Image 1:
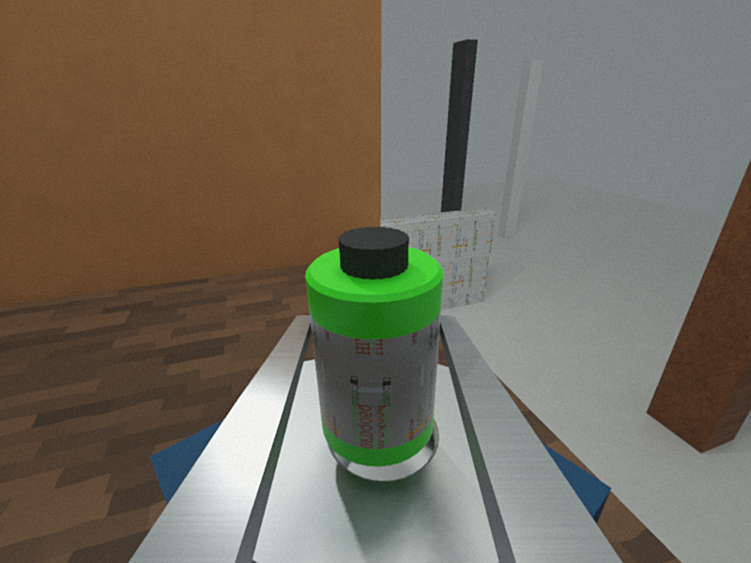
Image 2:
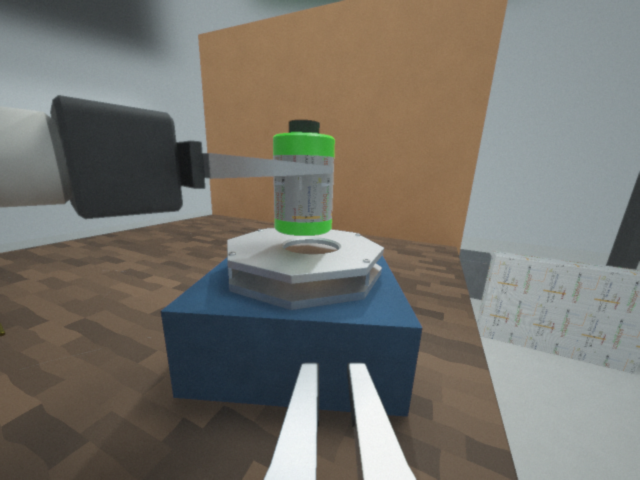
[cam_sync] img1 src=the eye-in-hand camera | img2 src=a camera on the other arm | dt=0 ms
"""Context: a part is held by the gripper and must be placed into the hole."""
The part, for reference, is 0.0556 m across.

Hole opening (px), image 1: (382, 430)
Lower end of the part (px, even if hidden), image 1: (377, 421)
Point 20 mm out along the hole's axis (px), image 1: (383, 402)
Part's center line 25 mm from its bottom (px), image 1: (376, 382)
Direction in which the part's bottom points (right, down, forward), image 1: [0.02, 0.90, 0.43]
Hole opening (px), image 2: (311, 244)
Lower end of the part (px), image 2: (303, 229)
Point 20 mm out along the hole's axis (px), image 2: (312, 225)
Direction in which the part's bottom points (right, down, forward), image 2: [-0.03, 0.97, 0.26]
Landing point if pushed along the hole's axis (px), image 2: (302, 245)
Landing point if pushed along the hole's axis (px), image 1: (377, 444)
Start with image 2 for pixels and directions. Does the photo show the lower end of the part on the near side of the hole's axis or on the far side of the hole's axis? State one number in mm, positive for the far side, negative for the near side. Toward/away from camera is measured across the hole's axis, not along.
-4.3
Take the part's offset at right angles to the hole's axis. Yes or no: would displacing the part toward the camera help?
No
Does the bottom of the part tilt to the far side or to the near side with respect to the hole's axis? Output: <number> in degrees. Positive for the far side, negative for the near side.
-1
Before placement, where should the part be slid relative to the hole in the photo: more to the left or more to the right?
It should be slid more to the right.
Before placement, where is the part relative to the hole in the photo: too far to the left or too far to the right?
It's too far to the left.
